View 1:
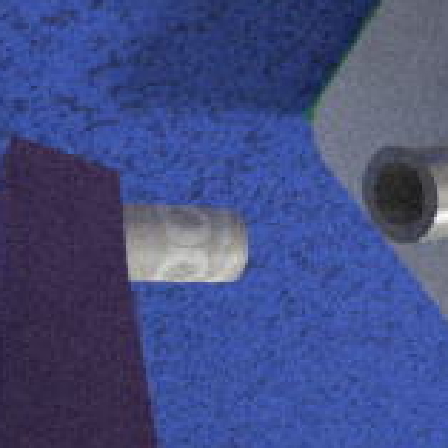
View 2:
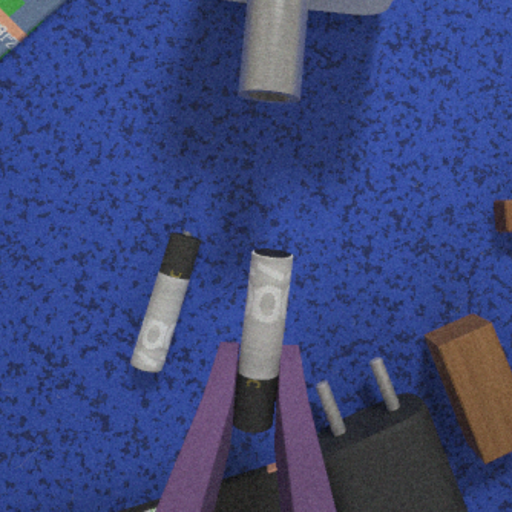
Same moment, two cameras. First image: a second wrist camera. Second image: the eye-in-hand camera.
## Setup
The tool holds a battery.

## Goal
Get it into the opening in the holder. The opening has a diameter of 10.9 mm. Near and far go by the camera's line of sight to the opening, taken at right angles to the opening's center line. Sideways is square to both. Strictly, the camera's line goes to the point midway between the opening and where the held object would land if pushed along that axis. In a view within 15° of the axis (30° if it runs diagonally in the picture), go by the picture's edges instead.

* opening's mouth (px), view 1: (398, 193)
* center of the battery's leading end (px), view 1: (228, 245)
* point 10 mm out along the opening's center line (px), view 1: (362, 198)
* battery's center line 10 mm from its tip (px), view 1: (176, 243)
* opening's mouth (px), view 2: (269, 96)
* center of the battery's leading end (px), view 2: (272, 252)
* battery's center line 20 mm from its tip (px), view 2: (263, 330)
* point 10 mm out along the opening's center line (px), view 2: (265, 134)
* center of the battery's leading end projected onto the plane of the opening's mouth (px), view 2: (286, 97)
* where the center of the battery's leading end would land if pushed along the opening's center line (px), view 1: (392, 220)
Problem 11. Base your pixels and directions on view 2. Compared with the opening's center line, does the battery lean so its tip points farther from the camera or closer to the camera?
closer
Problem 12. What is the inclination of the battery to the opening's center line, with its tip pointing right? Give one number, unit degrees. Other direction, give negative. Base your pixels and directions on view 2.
+2
